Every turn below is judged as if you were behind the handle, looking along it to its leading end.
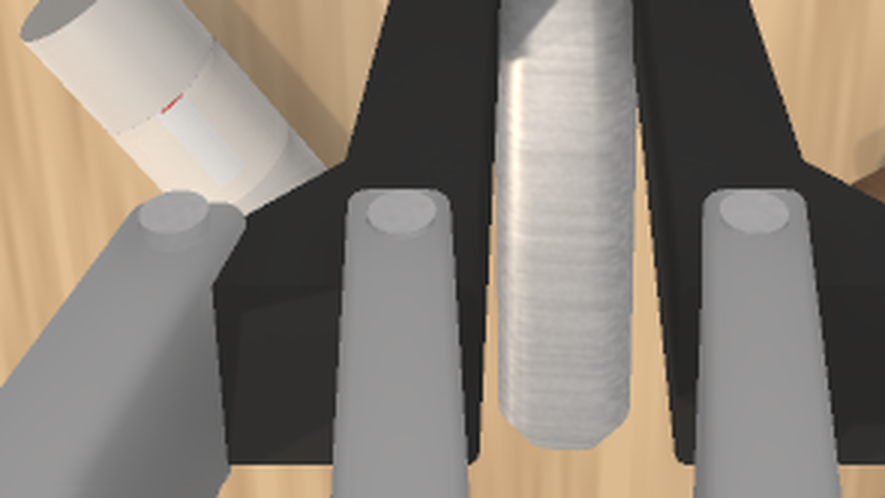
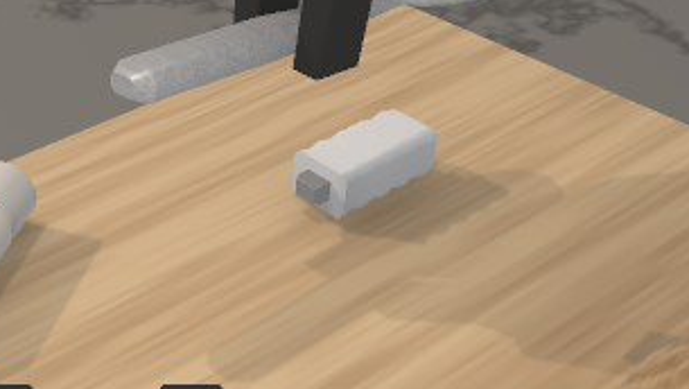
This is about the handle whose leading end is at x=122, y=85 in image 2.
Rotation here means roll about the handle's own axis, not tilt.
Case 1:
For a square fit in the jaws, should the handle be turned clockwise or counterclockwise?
counterclockwise

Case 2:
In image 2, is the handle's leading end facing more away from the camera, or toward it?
toward

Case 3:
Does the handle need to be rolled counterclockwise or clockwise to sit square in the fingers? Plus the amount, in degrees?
4° counterclockwise
